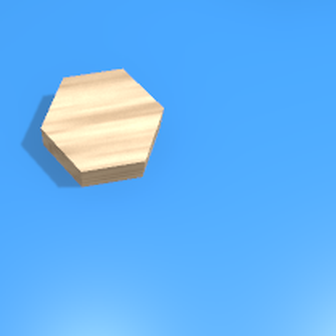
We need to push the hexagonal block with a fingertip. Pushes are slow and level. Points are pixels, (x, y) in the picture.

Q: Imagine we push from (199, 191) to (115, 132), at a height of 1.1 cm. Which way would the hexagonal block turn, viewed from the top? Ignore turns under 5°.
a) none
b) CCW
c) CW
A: a
